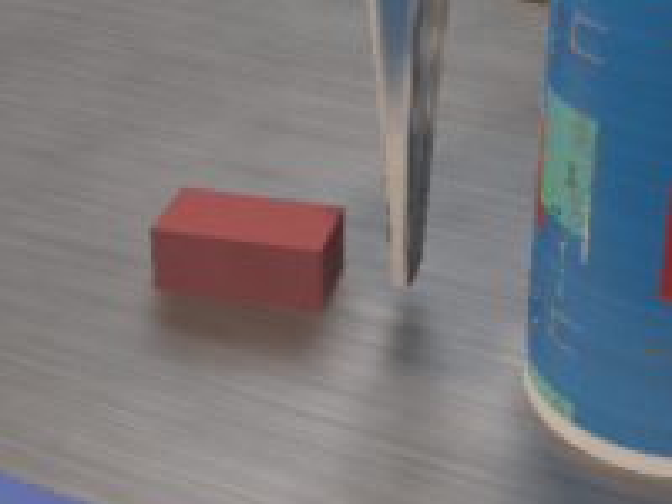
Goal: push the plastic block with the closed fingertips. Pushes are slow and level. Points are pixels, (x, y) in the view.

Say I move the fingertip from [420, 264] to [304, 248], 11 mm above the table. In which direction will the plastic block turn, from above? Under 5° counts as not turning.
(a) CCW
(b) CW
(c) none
c
